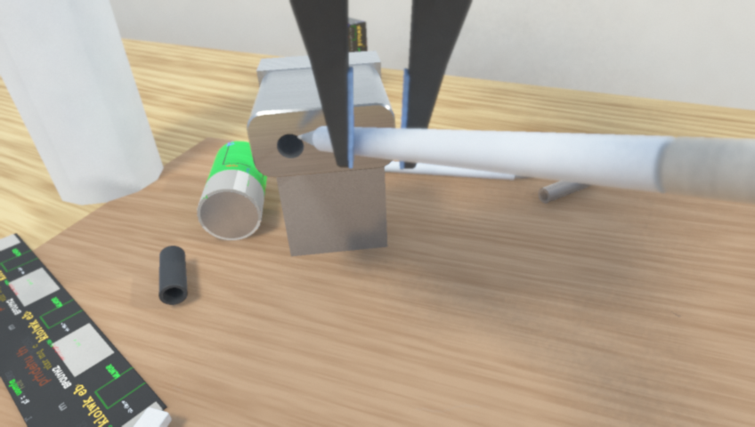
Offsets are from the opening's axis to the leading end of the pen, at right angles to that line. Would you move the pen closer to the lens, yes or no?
No

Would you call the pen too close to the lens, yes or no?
Yes

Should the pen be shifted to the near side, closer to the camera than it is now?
No

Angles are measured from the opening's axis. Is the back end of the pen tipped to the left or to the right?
right

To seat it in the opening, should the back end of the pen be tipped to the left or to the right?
left

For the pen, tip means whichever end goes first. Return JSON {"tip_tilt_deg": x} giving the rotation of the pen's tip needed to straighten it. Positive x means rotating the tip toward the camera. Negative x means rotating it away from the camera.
{"tip_tilt_deg": 25.1}

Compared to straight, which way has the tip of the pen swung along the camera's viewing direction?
Away from the camera

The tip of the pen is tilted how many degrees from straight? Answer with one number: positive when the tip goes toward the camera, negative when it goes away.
-25.1°

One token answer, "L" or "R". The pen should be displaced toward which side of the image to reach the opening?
L
